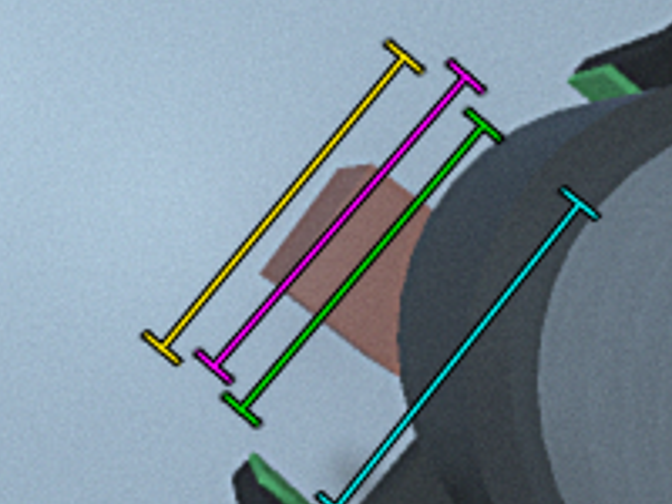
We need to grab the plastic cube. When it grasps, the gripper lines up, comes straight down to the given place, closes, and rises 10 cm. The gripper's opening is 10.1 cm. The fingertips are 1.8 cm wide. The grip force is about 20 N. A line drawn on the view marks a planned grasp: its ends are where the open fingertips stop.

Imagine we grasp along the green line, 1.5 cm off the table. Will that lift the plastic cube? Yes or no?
Yes
